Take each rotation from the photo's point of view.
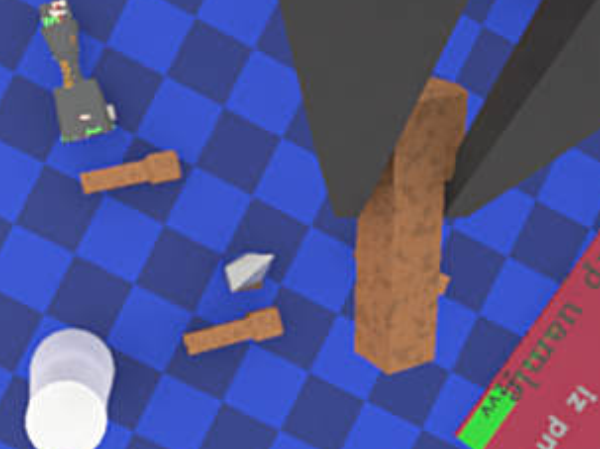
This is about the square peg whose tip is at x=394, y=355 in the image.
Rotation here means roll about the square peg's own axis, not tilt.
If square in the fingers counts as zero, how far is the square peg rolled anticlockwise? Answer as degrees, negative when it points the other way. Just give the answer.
26
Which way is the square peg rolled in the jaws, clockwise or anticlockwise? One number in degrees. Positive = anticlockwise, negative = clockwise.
26
